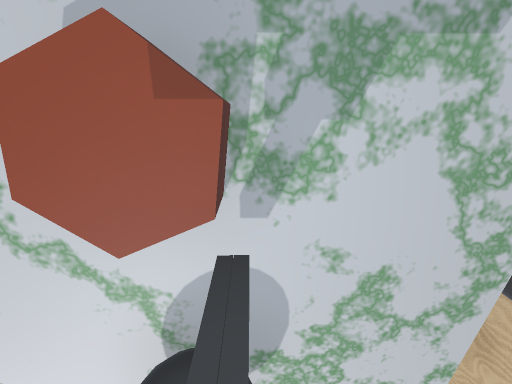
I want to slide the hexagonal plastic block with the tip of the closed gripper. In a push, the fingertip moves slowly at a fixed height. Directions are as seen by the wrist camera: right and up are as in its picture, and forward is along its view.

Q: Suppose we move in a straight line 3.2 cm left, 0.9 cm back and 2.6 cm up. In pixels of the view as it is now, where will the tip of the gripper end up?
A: [155, 210]

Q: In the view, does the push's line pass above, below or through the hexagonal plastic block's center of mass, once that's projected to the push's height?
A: Below it

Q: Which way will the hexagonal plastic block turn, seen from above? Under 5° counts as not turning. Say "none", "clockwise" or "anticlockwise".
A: clockwise

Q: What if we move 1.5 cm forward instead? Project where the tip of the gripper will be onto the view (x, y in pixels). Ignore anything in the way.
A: [236, 256]

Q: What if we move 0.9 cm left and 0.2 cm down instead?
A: [213, 270]
